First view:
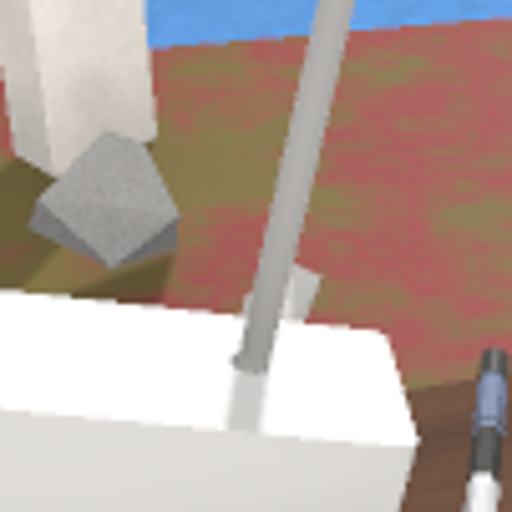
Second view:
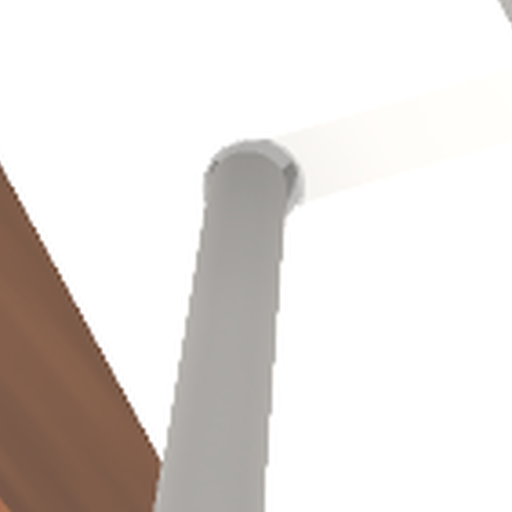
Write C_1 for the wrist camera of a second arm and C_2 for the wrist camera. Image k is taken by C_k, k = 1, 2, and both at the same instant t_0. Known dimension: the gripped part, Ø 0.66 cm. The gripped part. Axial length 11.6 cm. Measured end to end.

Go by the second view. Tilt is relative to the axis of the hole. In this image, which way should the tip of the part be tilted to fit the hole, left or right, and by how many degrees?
Left, 2 degrees
